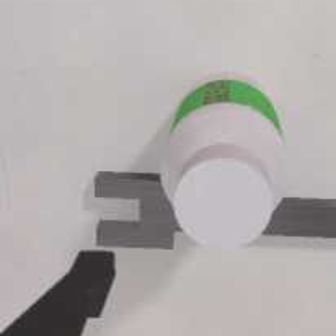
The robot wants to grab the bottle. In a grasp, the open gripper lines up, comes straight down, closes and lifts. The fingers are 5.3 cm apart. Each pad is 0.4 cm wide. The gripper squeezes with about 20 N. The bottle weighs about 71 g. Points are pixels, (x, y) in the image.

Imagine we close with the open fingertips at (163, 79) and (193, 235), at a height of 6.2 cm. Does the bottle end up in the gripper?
No
